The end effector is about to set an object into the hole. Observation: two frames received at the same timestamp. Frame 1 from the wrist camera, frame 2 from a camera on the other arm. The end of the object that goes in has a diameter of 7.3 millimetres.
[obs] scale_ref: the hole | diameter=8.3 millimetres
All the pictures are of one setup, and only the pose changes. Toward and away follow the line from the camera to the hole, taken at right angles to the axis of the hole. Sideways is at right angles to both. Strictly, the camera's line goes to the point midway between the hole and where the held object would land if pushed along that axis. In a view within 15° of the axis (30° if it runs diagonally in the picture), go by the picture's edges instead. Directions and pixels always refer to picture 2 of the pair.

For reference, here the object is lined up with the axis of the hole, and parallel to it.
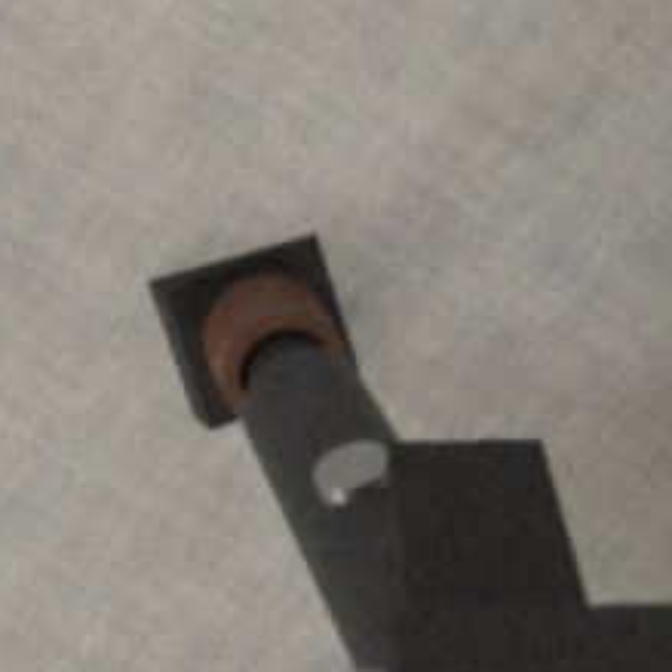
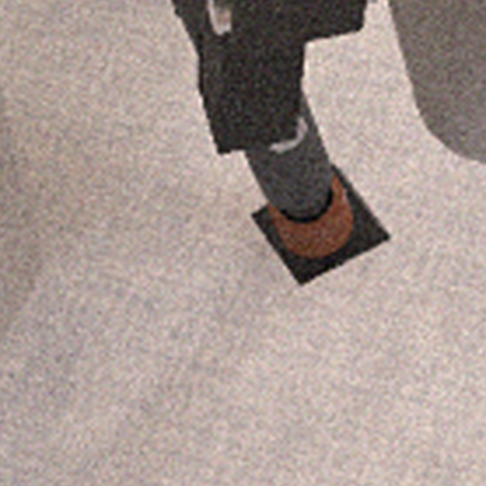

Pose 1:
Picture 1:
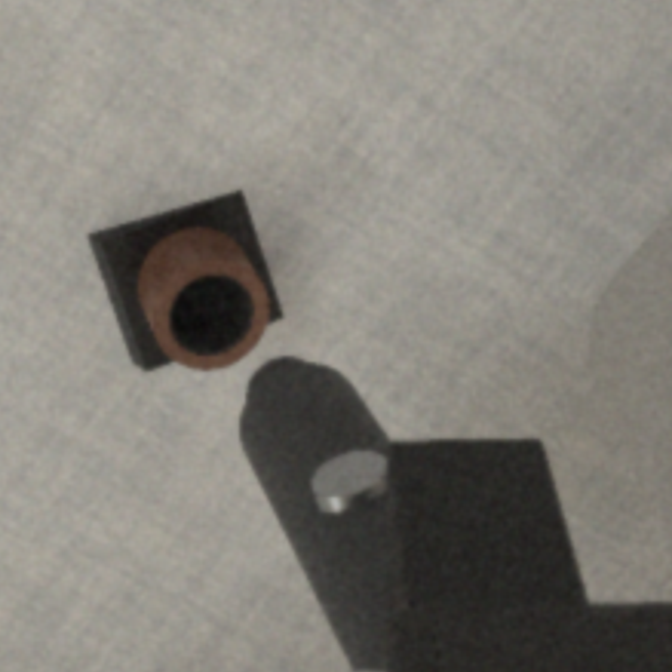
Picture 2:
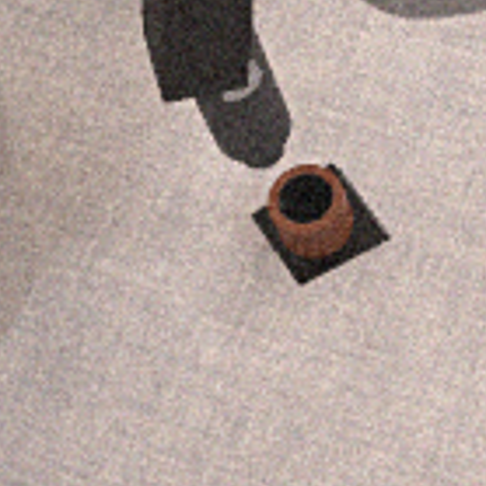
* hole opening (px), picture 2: (305, 198)
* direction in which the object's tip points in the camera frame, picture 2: [0.14, 0.43, 0.89]

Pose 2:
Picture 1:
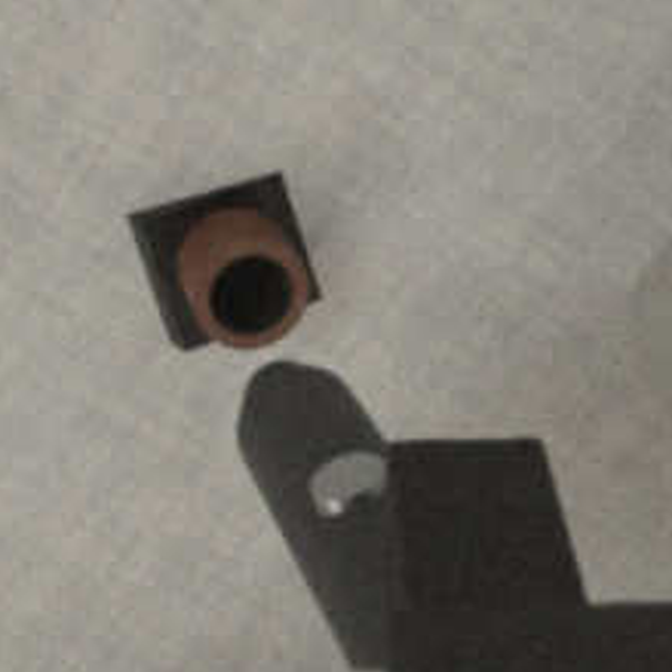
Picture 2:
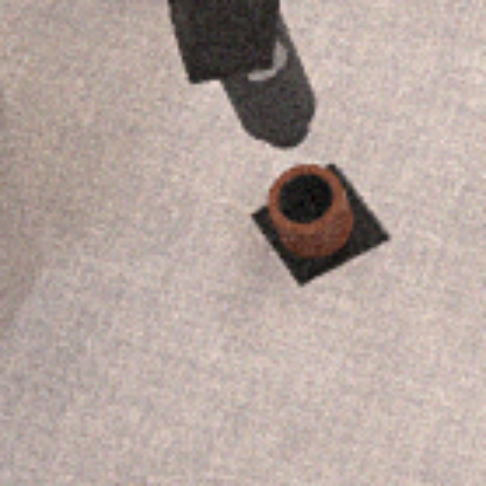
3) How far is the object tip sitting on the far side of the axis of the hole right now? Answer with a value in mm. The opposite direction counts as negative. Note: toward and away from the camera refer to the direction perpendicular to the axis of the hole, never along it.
+2
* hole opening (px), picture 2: (305, 198)
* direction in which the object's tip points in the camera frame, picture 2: [0.15, 0.42, 0.90]

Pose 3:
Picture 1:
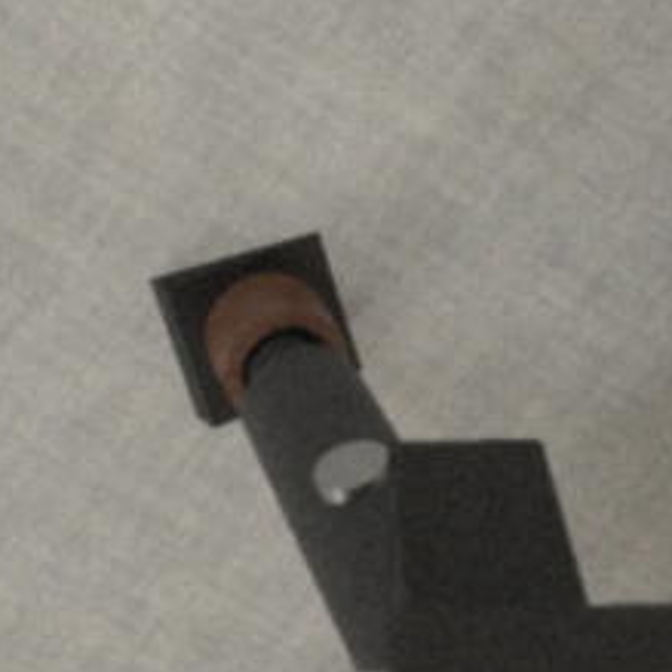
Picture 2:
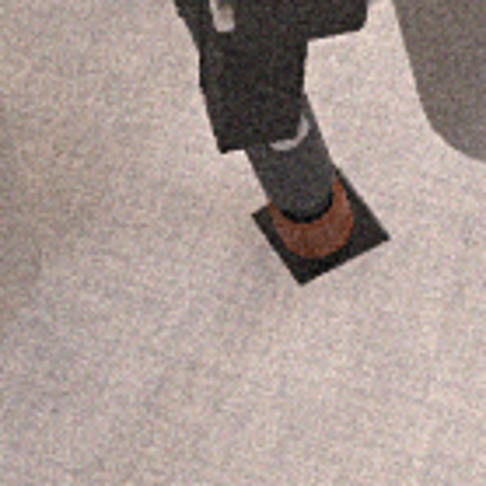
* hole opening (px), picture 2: (305, 198)
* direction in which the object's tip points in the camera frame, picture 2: [0.15, 0.46, 0.88]

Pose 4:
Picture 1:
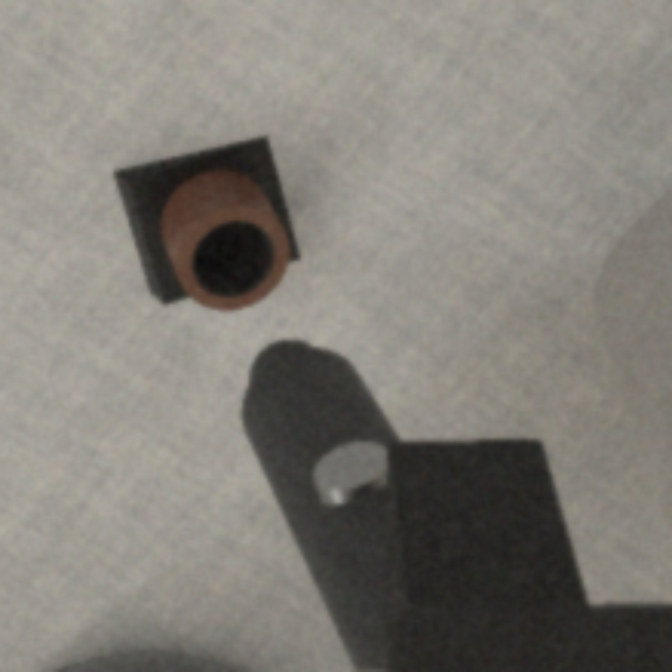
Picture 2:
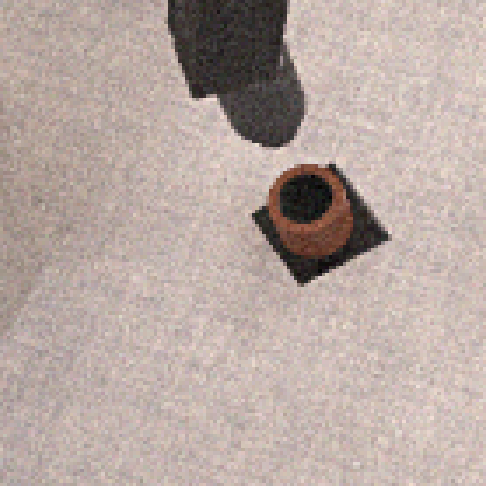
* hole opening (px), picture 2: (305, 198)
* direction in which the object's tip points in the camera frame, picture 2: [0.11, 0.38, 0.92]
